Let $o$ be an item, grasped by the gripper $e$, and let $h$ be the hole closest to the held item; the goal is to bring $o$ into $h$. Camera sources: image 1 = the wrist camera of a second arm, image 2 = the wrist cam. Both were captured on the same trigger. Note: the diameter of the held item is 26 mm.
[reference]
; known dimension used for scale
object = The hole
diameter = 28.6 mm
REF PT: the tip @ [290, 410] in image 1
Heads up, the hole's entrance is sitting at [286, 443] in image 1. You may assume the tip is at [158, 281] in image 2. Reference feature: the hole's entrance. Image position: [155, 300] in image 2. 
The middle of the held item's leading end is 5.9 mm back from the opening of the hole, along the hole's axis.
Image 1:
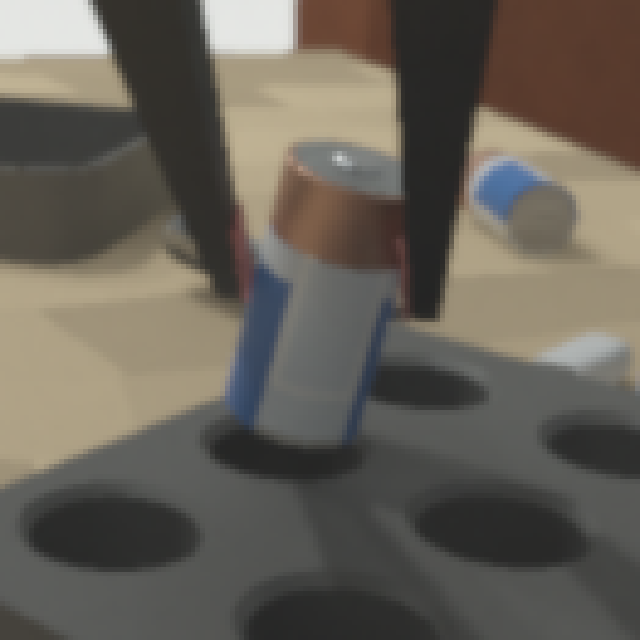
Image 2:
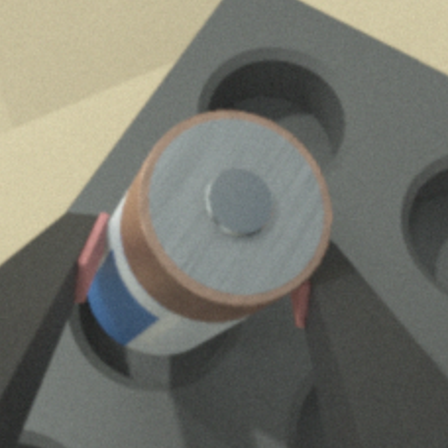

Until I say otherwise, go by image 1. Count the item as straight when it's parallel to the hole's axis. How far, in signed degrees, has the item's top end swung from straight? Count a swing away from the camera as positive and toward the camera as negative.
-7°

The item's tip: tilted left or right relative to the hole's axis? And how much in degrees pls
left, 12°

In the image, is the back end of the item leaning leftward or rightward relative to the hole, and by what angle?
Rightward, 12°

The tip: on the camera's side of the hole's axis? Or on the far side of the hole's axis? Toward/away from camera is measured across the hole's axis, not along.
far side

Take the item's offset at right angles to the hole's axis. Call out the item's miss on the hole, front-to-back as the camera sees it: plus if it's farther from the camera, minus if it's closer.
+2 mm
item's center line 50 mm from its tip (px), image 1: [358, 166]
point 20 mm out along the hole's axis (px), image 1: [290, 341]
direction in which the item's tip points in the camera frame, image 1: [-0.22, 0.93, 0.29]
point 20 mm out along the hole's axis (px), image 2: [155, 265]
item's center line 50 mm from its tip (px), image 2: [237, 203]
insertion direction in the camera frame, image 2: [-0.01, 0.47, 0.88]
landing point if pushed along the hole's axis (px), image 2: [158, 291]
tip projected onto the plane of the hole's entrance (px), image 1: [289, 440]
